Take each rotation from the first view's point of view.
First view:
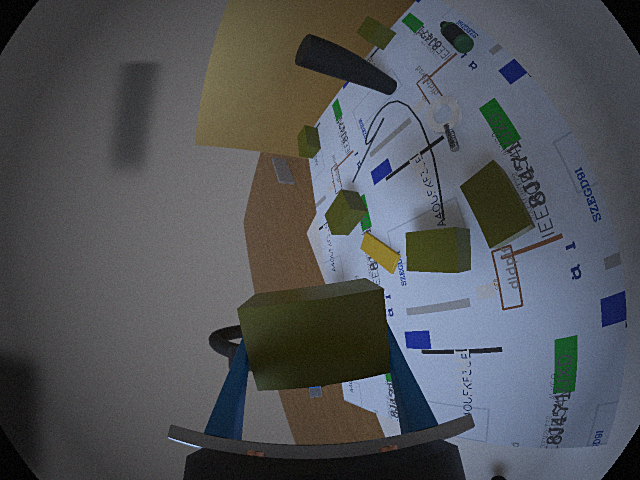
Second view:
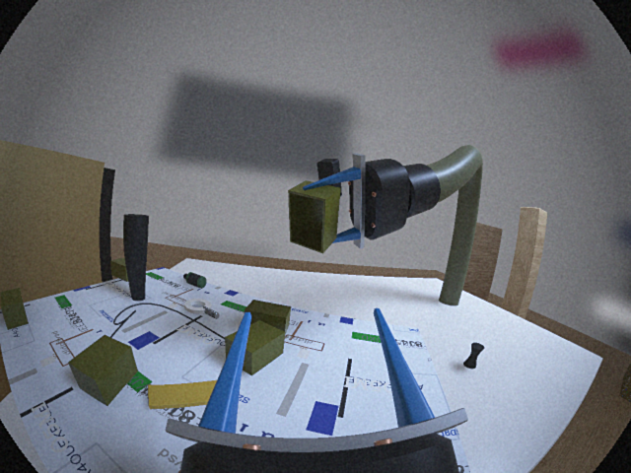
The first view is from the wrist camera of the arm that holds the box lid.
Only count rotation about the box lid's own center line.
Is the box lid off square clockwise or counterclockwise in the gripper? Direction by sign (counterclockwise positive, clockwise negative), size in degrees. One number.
+7
